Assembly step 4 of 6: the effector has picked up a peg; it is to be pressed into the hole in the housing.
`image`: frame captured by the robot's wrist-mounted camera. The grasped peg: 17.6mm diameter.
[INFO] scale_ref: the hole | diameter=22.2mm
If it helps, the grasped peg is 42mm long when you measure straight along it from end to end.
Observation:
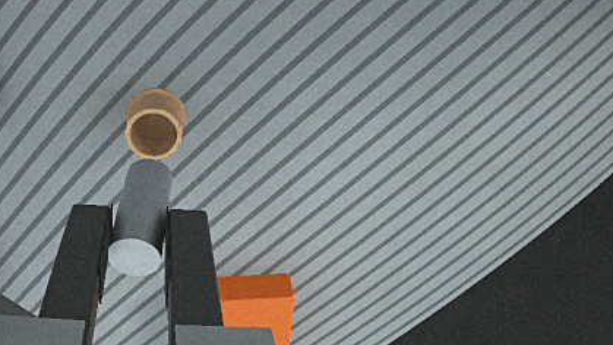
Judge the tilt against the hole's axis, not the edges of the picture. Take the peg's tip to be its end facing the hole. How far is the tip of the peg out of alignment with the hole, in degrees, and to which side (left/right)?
2.7 degrees, right
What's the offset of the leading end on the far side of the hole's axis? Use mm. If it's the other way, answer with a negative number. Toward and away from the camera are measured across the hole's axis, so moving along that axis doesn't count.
-5.4
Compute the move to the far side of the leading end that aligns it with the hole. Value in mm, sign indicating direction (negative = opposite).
5.4
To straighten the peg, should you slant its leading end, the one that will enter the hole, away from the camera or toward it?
away
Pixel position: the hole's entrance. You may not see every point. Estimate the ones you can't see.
(153, 135)
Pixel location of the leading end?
(149, 177)
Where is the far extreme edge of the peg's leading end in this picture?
(147, 194)
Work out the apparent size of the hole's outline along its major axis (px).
47
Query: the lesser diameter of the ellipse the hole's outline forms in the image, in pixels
43
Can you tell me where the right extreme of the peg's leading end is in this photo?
(172, 180)
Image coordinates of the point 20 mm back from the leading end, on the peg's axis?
(142, 212)
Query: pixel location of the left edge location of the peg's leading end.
(126, 173)
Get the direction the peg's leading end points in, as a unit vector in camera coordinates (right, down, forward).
[0.05, -0.70, 0.71]
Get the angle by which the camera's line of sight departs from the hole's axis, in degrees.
24.5
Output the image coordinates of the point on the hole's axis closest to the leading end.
(146, 189)
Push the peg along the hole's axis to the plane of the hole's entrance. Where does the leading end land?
(156, 124)
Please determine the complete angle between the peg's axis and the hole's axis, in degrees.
9.9
